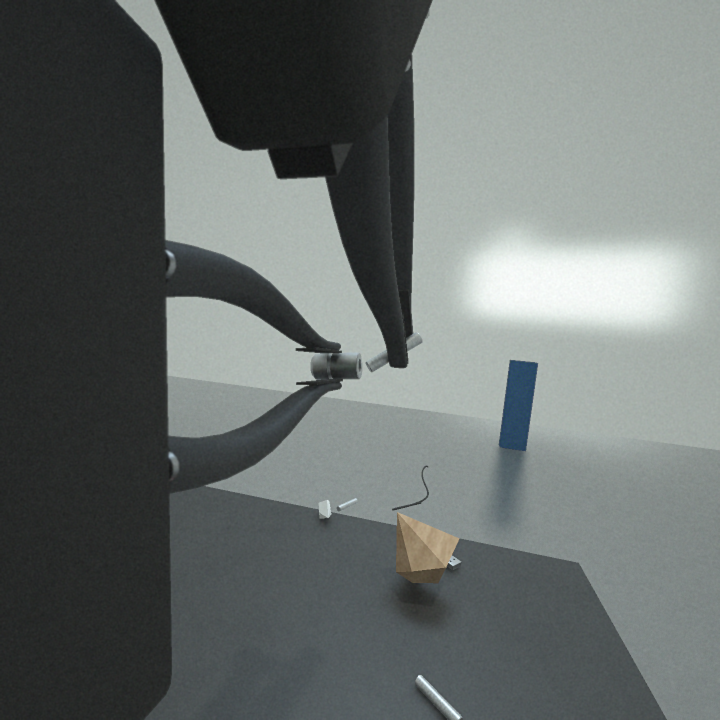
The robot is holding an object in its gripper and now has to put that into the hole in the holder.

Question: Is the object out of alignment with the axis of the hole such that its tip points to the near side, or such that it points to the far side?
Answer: near side
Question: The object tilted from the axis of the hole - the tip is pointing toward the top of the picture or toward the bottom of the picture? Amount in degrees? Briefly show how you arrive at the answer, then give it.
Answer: Tip at (368, 367)
30 mm back along its center line: (418, 337)
If it were straight, that would be at (430, 366)
The difference has a component of 29.5 px toward the top of the picture
At about 2.03 px/mm, that's 29.5 / 2.03 = 14.5 mm
Its back end leans asin(14.5 / 30) = 29° that way, so its tip points toward the bottom of the picture
=> 29 degrees down
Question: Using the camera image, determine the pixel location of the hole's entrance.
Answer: (359, 365)
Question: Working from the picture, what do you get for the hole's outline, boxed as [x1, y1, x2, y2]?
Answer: [358, 358, 361, 372]
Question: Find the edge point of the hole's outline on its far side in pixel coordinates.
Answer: (361, 365)
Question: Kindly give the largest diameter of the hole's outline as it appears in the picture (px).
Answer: 14
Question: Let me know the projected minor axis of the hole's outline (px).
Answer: 3
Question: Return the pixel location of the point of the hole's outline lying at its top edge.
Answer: (359, 358)
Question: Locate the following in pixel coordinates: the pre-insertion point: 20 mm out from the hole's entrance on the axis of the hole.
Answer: (400, 364)
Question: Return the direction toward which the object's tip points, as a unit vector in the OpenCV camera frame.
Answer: [-0.86, 0.50, -0.13]
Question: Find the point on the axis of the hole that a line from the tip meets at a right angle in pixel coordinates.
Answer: (367, 365)
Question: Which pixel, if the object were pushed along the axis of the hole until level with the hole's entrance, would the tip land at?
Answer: (360, 367)
